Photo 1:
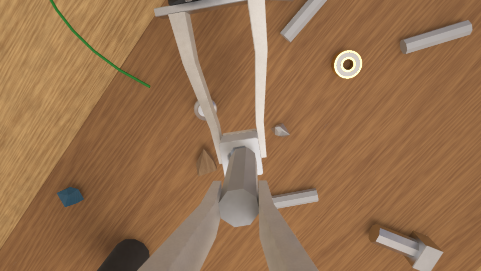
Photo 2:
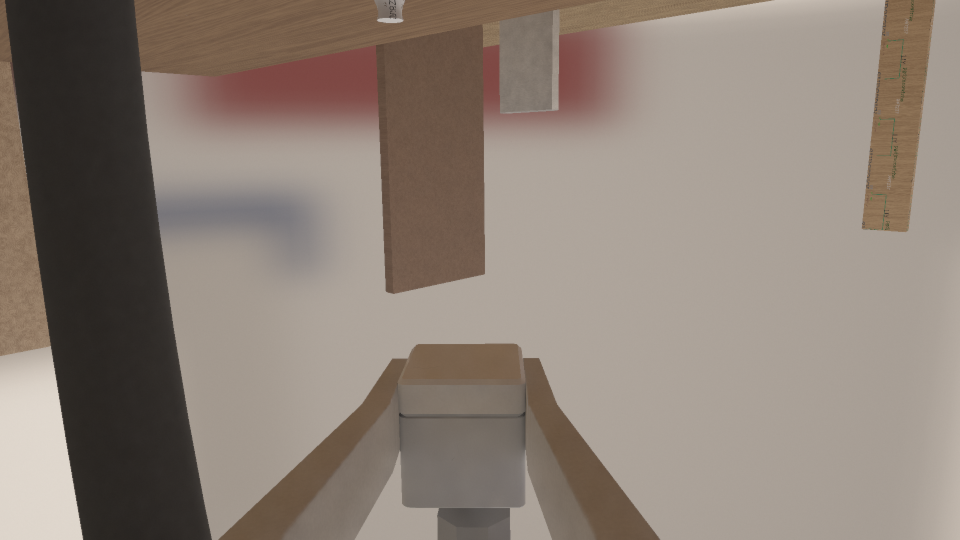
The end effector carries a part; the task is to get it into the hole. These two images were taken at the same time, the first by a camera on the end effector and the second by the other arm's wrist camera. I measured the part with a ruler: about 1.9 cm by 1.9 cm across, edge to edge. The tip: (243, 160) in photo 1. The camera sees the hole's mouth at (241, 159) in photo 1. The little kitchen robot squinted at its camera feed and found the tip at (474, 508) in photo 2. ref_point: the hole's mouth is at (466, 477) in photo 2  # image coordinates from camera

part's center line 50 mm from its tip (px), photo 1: (241, 183)
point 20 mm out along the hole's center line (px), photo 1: (240, 167)
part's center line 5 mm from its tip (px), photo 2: (474, 525)
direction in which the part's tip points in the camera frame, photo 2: [-0.01, -0.99, -0.13]
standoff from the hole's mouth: 8.0 mm
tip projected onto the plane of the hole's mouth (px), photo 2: (474, 480)
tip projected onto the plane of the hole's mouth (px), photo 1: (243, 156)
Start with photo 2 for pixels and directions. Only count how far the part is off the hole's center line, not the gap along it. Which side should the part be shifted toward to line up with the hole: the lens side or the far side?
the far side
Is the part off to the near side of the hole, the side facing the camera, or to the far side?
near
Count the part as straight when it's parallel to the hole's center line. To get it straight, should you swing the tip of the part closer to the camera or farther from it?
closer
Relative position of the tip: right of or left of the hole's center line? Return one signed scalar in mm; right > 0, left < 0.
2.1
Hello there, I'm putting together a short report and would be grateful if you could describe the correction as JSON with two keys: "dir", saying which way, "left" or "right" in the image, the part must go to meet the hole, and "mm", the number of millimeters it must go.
{"dir": "left", "mm": 2.1}
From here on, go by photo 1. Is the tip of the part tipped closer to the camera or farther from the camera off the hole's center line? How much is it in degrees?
farther, 3 degrees
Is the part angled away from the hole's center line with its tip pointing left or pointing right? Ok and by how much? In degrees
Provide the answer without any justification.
right, 1 degree
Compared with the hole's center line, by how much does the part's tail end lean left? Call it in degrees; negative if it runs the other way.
1
